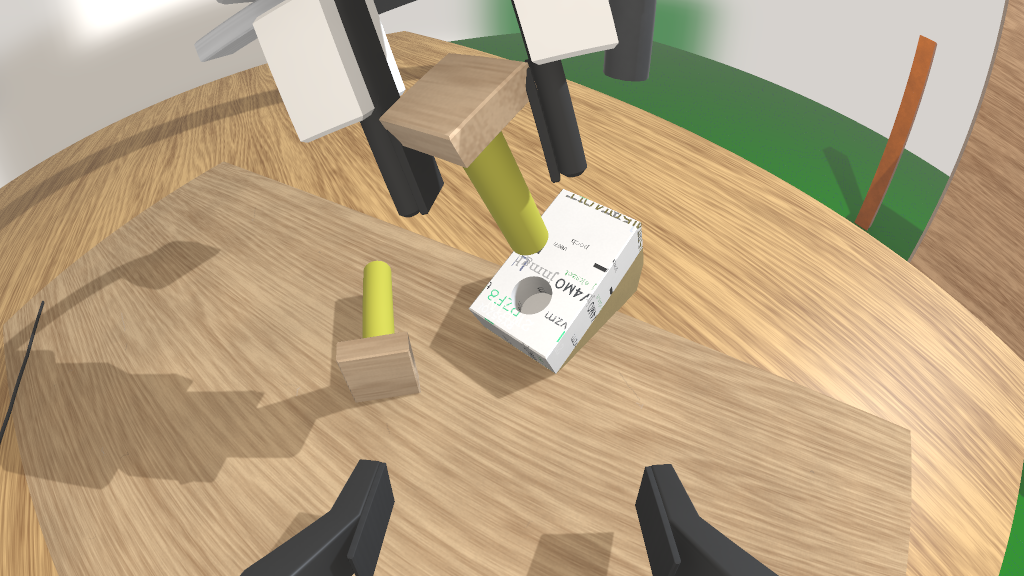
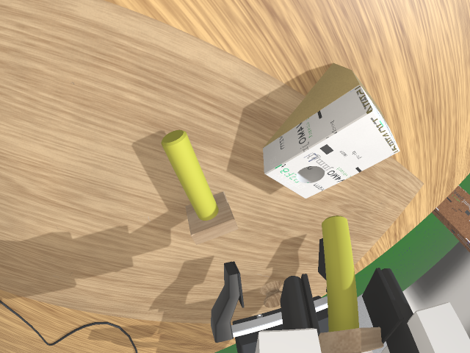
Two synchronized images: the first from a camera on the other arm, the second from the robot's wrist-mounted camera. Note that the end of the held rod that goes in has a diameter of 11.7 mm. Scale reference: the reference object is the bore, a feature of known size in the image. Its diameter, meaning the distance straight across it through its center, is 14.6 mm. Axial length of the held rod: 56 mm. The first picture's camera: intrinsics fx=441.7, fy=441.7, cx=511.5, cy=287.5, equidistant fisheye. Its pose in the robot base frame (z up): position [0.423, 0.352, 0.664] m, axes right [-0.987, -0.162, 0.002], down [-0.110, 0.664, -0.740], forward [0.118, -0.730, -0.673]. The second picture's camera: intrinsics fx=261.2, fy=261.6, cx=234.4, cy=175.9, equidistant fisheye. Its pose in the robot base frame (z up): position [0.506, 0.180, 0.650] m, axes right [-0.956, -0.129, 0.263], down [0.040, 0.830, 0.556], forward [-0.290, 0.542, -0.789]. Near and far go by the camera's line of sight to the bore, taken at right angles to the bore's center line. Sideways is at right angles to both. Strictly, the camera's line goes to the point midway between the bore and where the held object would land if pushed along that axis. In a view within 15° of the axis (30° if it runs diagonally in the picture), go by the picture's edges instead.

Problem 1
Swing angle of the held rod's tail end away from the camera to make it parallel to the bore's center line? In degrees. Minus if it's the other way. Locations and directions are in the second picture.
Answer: +2
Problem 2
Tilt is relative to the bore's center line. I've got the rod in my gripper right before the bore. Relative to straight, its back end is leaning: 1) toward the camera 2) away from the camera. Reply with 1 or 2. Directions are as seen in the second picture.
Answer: 1
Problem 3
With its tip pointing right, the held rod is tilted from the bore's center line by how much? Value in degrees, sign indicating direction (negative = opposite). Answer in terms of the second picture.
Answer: +2
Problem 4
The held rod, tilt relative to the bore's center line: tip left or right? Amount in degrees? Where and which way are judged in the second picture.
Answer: 2 degrees right
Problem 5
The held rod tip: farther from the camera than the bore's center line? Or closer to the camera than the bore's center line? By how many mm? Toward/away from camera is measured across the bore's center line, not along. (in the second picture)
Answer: 0.7 mm closer
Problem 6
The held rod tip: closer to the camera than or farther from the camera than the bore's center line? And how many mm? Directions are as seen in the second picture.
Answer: 0.7 mm closer
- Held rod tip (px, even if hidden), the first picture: [529, 240]
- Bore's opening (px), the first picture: [531, 294]
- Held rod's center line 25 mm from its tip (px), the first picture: [500, 184]
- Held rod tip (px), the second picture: [334, 220]
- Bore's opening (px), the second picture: [310, 175]
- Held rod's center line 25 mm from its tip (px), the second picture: [340, 276]
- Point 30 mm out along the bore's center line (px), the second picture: [319, 230]
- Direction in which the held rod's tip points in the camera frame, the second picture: [0.07, -0.80, 0.60]
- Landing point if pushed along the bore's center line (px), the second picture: [324, 171]
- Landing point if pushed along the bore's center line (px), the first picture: [549, 283]
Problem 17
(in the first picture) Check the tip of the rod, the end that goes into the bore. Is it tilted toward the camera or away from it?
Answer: Toward the camera
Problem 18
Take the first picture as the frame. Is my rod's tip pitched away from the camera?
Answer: No.
